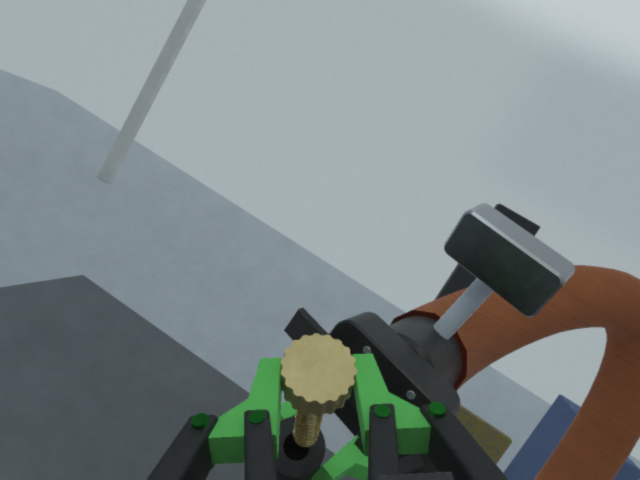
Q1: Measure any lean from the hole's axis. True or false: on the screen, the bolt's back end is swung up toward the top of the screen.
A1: True
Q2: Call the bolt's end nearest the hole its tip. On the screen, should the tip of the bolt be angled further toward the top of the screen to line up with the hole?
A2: Yes
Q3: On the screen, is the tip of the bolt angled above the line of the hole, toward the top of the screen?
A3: No
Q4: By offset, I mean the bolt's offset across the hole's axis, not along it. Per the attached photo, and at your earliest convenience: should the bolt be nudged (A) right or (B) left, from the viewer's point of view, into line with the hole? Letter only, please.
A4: B
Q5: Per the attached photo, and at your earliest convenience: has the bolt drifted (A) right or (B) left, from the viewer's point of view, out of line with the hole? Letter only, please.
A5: A
